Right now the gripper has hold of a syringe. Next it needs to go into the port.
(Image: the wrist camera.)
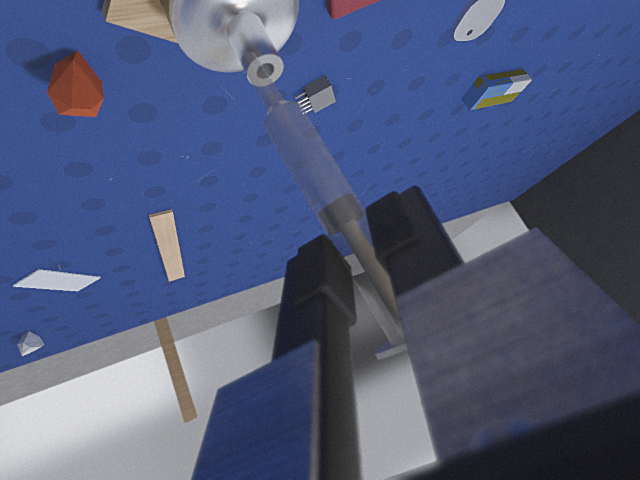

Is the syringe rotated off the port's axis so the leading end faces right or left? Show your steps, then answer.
Leading end at (247, 58)
50 mm back along its center line: (336, 206)
If it were straight, that would be at (320, 205)
The difference has a component of 14.1 px right
At about 3.96 px/mm, that's 14.1 / 3.96 = 3.6 mm
Its back end leans asin(3.6 / 50) = 4° that way, so its leading end points left
=> Left
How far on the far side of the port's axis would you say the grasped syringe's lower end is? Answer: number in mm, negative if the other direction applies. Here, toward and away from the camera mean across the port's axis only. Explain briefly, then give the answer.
Leading end at (247, 58), port at (265, 71)
Gap along the axis ≈ 2.9 mm
Pushed straight in, it lands at (244, 51)
Its miss has a component of 27.5 px towards the camera
Scale that way ≈ 2.61 px/mm
Offset = 27.5 / 2.61 = 10.5 mm
=> -10.5
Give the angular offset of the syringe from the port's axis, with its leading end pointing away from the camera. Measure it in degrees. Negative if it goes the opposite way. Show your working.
If it were straight, the syringe would be seen about 45° from end-on
It's seen about 53° from end-on
Its back end leans 53 - 45 = 8° away from the camera, so its leading end points towards the camera
=> -8
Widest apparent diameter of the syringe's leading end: 16 px
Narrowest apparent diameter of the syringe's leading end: 11 px
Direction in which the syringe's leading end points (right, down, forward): [-0.50, -0.85, 0.16]
